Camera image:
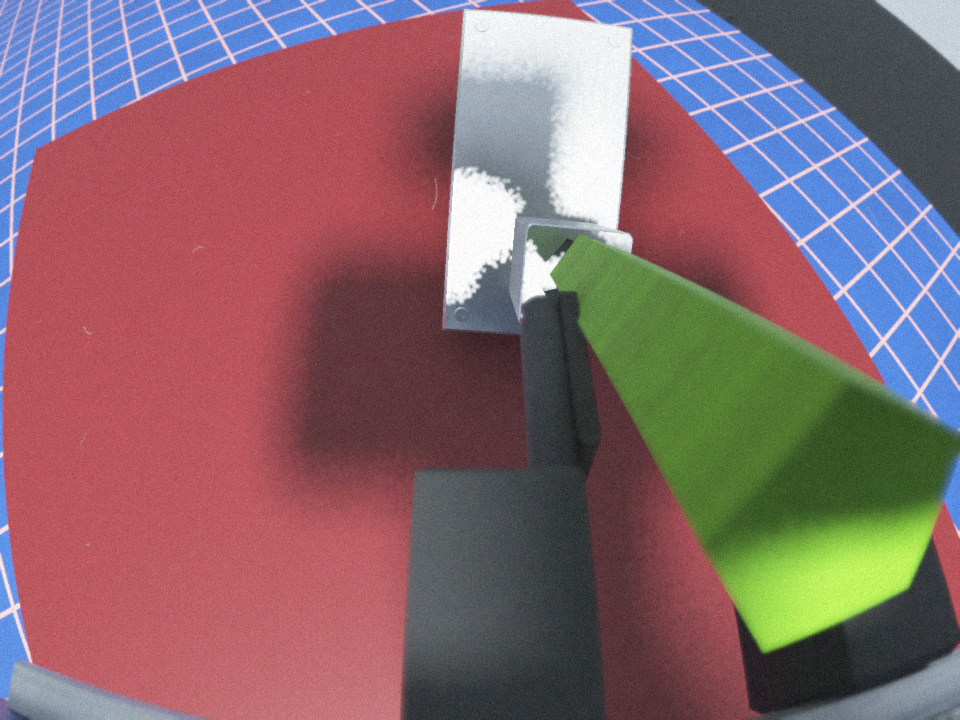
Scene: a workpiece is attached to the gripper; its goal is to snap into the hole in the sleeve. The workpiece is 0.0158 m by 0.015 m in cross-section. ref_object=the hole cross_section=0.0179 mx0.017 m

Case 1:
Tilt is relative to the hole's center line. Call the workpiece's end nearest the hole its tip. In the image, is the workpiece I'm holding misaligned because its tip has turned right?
Yes

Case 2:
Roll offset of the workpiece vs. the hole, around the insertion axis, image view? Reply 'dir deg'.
ccw 4

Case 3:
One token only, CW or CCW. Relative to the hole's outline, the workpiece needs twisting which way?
CW

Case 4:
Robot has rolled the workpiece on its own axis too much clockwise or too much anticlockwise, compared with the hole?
anticlockwise

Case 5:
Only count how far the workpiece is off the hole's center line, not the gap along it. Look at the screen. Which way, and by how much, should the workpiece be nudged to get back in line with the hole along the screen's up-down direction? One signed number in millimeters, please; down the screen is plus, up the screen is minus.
+3.3 mm
